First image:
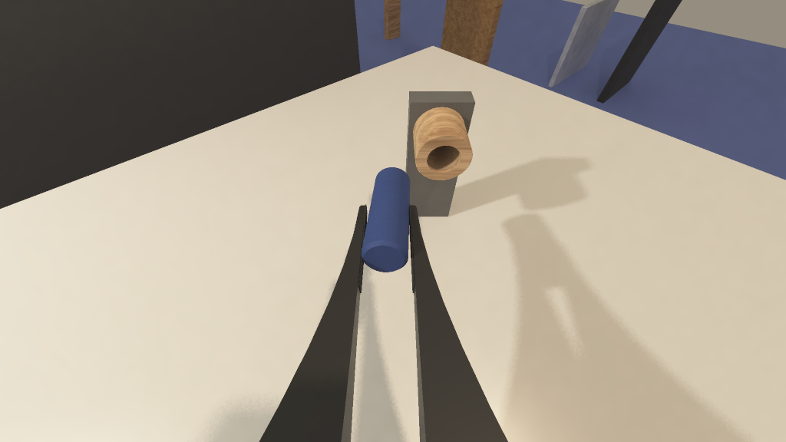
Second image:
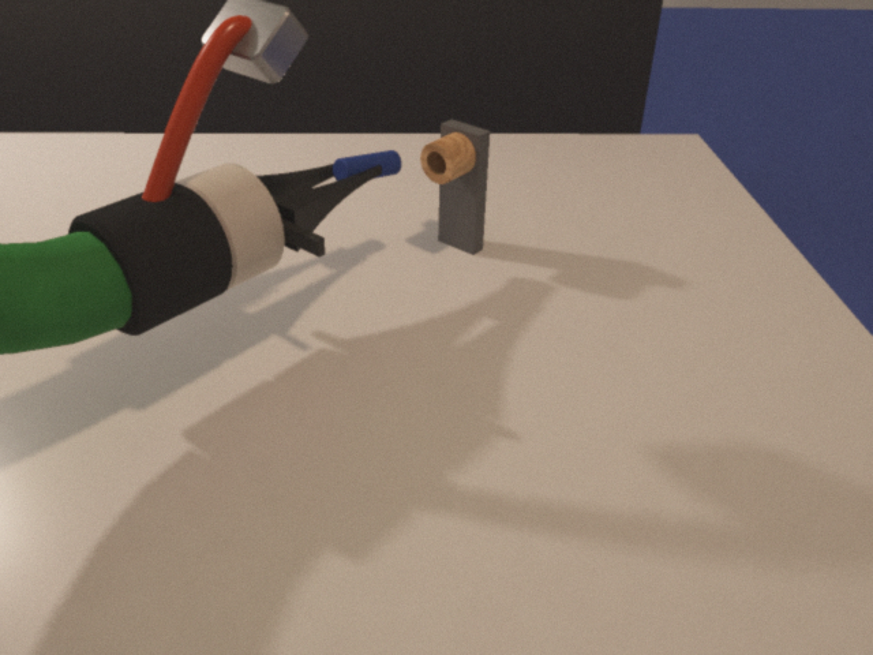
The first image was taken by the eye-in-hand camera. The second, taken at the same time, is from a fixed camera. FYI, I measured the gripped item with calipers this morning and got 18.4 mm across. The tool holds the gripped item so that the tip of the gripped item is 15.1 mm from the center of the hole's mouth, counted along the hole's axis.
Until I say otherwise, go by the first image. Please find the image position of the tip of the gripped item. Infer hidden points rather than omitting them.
[392, 181]
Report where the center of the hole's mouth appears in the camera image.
[443, 159]
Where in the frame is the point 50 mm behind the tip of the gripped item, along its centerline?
[385, 251]
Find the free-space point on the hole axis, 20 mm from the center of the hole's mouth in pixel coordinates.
[448, 184]
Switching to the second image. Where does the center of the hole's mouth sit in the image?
[436, 163]
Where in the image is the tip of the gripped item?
[394, 162]
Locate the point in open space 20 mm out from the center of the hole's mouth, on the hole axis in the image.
[418, 171]
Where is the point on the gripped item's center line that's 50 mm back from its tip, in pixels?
[344, 170]
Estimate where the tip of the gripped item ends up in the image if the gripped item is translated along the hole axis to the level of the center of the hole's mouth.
[407, 156]
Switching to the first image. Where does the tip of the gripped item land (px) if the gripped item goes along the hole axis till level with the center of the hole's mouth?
[392, 162]
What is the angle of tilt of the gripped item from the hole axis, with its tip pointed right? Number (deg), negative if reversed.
2
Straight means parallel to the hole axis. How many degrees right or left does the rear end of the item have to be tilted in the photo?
2° right.
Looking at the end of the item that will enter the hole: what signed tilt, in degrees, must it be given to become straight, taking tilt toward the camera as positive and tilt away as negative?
10°
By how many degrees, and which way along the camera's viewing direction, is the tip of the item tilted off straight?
10° away from the camera
